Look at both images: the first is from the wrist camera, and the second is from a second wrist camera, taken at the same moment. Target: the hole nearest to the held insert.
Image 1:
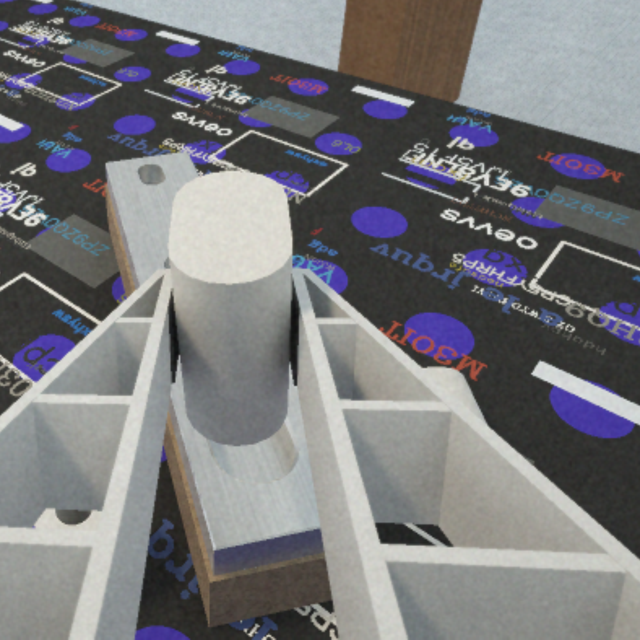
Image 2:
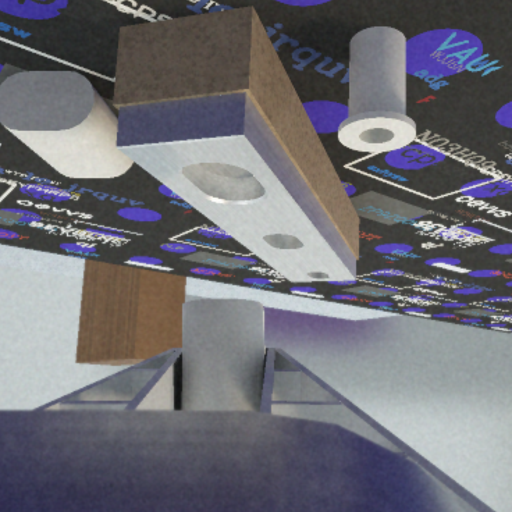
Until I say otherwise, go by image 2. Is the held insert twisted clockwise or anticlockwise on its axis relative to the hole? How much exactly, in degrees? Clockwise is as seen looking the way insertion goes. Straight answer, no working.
clockwise, 16°

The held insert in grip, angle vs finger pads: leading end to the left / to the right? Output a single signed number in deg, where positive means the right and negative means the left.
-1

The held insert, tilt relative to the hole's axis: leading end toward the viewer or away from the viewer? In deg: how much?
0°

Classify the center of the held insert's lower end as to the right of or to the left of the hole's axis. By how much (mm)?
right, 1.9 mm

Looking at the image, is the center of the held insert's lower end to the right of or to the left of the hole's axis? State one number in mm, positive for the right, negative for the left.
1.9

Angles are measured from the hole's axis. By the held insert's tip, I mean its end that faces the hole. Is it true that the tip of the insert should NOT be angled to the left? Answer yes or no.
yes

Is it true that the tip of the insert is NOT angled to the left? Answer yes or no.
no

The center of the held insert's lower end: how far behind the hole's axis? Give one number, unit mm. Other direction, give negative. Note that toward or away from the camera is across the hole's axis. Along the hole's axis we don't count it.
-22.6

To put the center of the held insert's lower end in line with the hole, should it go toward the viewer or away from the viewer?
away
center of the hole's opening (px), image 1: (246, 425)
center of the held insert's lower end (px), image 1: (235, 378)
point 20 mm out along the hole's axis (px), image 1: (249, 375)
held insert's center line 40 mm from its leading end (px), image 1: (229, 224)
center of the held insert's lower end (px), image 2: (225, 308)
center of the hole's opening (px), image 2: (225, 185)
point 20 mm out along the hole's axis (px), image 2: (222, 245)
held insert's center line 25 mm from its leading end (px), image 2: (225, 401)
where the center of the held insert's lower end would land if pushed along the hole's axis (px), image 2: (233, 157)
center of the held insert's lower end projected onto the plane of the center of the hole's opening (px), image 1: (230, 496)

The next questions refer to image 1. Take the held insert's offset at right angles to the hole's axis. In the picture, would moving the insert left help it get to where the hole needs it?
No

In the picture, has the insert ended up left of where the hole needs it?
Yes

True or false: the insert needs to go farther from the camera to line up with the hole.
True
